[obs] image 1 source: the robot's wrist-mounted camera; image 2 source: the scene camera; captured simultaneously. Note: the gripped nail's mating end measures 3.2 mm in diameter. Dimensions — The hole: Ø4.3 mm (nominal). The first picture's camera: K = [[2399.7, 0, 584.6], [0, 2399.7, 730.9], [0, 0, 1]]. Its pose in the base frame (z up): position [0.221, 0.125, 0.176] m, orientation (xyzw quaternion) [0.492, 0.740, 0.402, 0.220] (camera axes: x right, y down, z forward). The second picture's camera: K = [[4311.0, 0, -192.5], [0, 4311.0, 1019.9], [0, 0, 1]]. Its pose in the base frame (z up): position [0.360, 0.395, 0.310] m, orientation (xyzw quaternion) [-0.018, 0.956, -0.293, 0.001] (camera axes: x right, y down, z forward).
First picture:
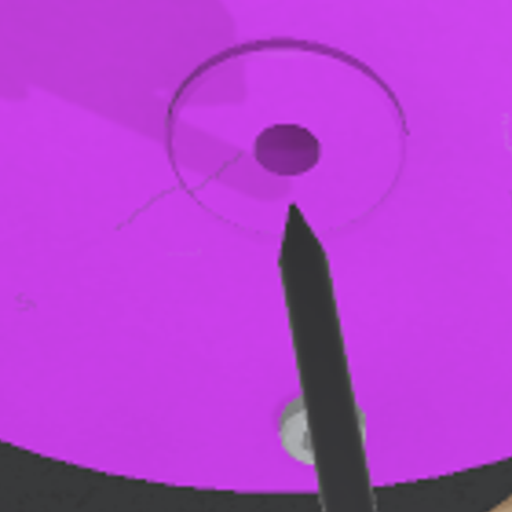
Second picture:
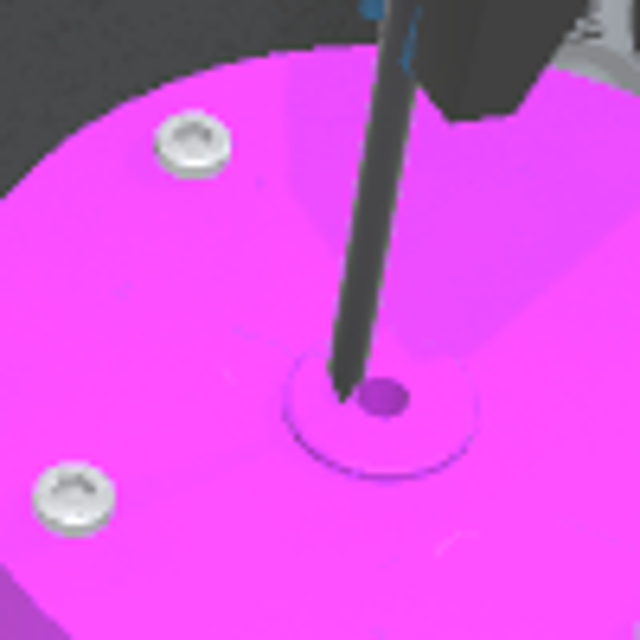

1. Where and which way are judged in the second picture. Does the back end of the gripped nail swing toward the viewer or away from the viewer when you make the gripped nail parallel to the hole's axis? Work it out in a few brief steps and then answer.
If it were straight, the gripped nail would be seen about 43° from end-on
It's seen about 34° from end-on
Its back end leans 43 - 34 = 9° toward the viewer, so its tip points away from the viewer
=> away
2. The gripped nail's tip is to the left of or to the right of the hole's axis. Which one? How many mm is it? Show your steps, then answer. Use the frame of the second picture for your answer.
Tip at x=341, y=402, hole at x=382, y=397
Gap along the axis ≈ 1.0 mm
Pushed straight in, it lands at x=339, y=411
Its miss has a component of 39.9 px to the left
Scale that way ≈ 12.63 px/mm
Offset = 39.9 / 12.63 = 3.2 mm
=> left, 3.2 mm
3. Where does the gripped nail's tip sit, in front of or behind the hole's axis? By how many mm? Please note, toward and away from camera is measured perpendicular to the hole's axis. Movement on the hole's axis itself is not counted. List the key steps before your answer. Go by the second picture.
The second picture: tip at x=341, y=402, hole at x=382, y=397
The first picture: tip at x=292, y=205, hole at x=287, y=150
Let g be the gap along the axis, d the offset away from the second picture's camera, and s the offset to the right in the second picture
s ≈ -3.2 mm
In the second picture it looks -0.9 mm out along the axis: 0.68 g + 0.73 d = -0.9
In the first picture it looks 3.6 mm out along the axis: 0.65 g - 0.36 d - 0.67 s = 3.6
Solving: g = 1.0 mm, d = -2.2 mm
=> in front, 2.2 mm
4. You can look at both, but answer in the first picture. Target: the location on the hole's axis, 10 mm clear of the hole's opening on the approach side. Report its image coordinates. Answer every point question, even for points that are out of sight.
x=287, y=257
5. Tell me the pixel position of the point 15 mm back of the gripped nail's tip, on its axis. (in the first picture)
x=325, y=380
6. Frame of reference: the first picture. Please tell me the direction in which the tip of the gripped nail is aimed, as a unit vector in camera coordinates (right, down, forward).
[-0.20, -0.84, 0.50]
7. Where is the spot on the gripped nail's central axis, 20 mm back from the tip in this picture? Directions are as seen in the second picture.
x=366, y=253
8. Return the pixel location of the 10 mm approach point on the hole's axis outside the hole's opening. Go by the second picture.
x=397, y=310
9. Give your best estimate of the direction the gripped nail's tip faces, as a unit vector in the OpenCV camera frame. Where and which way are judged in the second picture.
[0.02, 0.43, 0.90]
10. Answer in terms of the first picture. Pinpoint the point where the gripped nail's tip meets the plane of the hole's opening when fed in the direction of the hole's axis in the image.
x=292, y=194
